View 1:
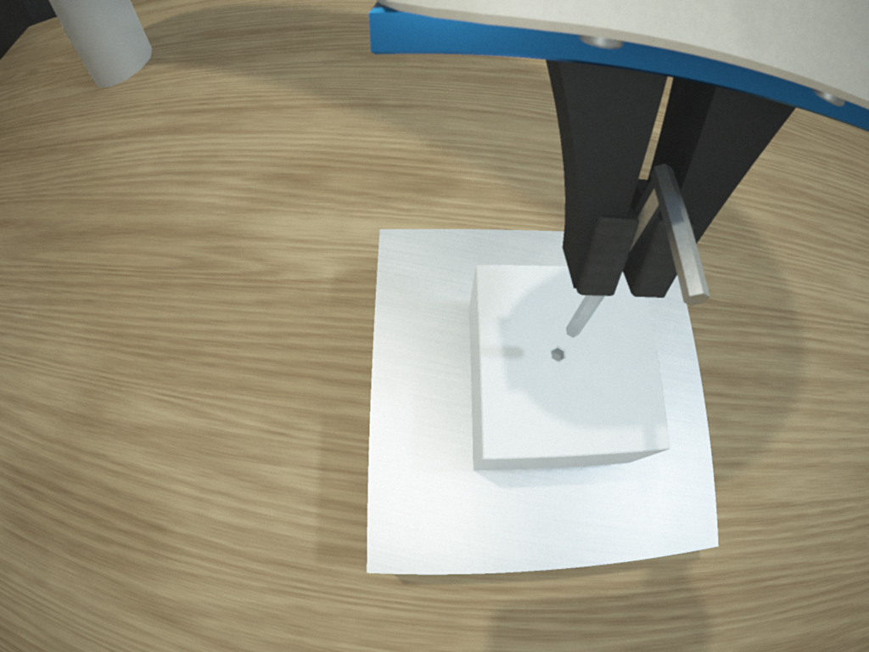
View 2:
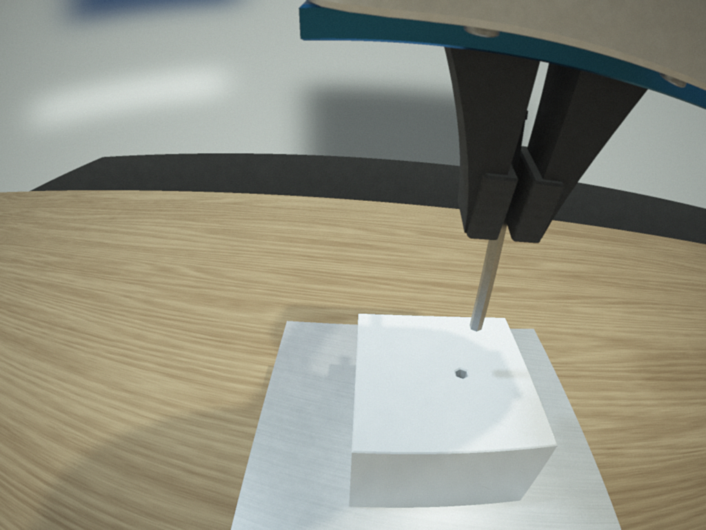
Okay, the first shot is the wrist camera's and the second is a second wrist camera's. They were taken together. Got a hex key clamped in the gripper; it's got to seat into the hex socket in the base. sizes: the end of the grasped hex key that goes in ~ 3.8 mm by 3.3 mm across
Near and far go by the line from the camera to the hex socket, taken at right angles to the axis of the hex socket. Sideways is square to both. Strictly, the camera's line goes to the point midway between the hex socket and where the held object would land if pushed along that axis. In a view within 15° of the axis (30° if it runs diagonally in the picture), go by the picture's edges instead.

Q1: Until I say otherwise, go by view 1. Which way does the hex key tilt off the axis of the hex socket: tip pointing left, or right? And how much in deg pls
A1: 0 deg

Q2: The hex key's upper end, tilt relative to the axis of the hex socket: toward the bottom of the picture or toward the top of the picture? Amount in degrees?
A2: 1 deg up

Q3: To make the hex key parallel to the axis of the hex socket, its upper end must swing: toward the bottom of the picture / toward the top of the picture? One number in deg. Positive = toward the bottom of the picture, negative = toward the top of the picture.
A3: 1

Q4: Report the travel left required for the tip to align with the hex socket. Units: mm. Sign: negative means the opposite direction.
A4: -0.5

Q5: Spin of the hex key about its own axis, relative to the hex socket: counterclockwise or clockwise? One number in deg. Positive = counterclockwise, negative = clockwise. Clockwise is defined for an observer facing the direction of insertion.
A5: -1

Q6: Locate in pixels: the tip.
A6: [572, 331]

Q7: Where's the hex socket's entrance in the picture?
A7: [558, 353]

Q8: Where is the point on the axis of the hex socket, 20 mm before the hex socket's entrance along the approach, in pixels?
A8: [577, 327]

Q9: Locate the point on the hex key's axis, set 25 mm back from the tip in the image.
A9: [602, 283]

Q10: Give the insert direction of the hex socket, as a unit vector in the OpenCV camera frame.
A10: [0.00, 0.38, 0.92]

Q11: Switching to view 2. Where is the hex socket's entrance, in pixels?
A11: [461, 373]

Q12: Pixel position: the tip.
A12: [475, 328]

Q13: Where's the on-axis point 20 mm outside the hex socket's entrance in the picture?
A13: [475, 320]

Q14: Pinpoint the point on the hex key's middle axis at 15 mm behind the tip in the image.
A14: [486, 282]

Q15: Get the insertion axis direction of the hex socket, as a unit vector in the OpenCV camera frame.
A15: [-0.03, 0.87, 0.48]

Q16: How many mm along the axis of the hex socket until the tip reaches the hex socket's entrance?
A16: 17.2 mm

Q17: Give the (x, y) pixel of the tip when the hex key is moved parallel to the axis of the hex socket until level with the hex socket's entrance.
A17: [463, 372]

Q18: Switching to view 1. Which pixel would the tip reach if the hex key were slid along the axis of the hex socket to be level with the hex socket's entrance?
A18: [556, 354]

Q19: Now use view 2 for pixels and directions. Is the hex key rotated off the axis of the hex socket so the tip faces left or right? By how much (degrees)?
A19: 0 deg

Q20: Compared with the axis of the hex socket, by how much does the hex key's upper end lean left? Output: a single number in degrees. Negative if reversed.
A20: 0
